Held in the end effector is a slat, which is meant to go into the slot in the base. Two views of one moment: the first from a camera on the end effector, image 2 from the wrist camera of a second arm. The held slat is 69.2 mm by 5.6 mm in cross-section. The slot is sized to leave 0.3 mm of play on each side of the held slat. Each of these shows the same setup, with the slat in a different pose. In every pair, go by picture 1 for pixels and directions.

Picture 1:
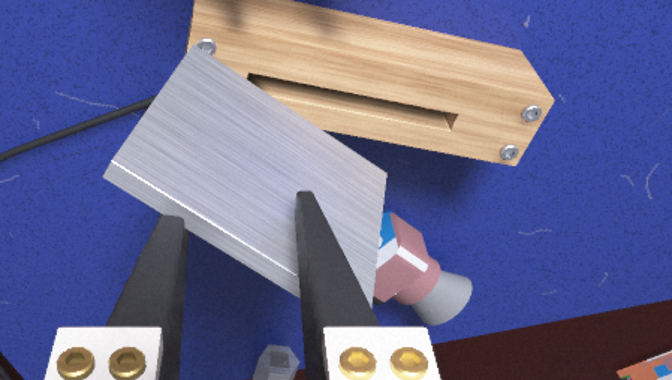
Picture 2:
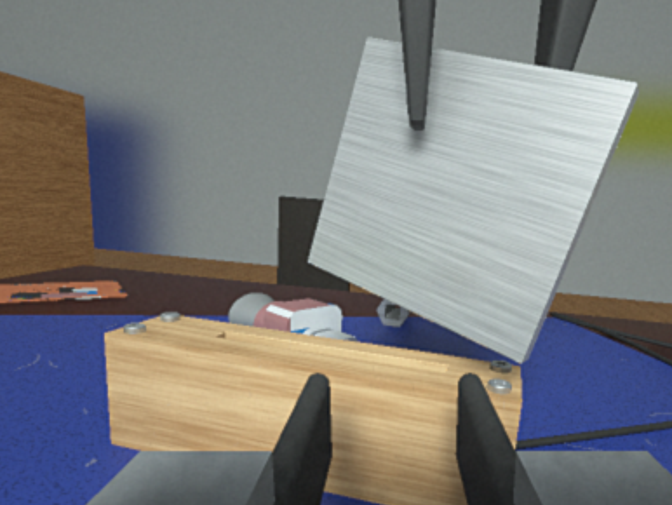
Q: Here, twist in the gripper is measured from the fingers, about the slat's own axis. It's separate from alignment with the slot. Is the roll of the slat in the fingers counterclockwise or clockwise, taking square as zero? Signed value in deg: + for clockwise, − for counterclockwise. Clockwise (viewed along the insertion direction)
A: 31
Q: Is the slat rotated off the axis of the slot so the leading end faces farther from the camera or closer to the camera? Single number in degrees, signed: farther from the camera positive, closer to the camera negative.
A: 5
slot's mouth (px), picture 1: (352, 103)
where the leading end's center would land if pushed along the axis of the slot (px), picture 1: (285, 90)

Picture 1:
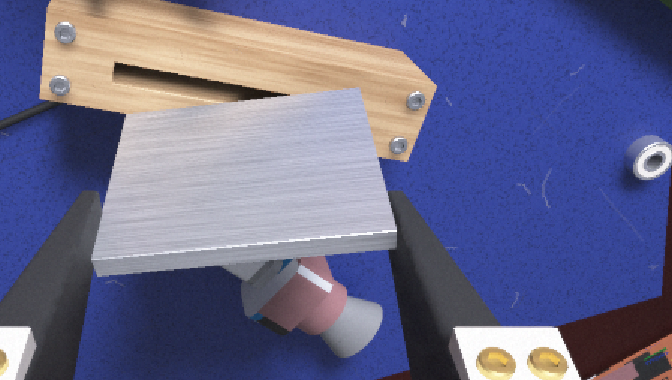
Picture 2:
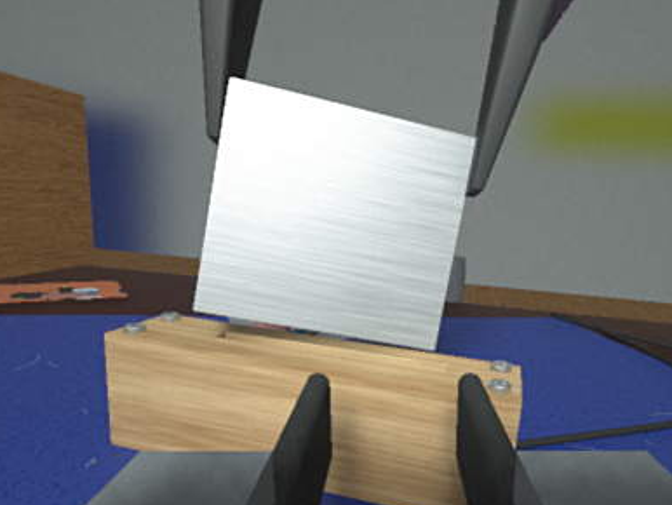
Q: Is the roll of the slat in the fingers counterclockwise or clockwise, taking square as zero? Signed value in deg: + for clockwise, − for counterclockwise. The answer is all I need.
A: -7
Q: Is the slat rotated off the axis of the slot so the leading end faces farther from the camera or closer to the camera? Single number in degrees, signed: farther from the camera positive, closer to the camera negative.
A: -7
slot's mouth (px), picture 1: (230, 94)
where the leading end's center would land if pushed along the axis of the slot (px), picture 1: (240, 102)

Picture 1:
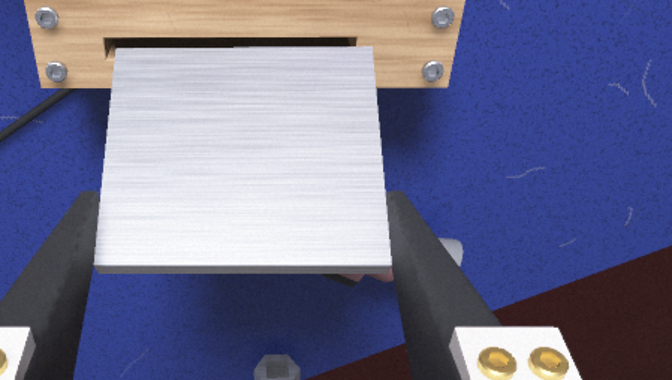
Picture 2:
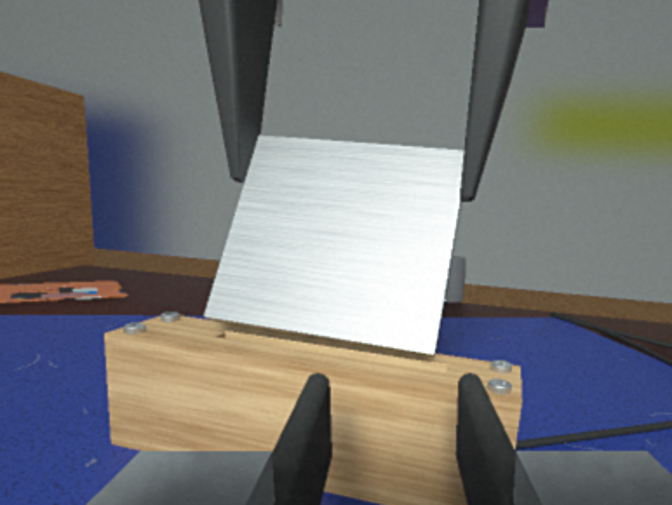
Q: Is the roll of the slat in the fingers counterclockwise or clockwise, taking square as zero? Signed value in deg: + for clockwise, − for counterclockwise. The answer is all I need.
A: -1
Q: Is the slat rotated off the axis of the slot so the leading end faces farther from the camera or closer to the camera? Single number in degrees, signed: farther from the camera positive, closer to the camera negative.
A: -28
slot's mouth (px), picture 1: (230, 48)
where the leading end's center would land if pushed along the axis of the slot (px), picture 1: (243, 48)
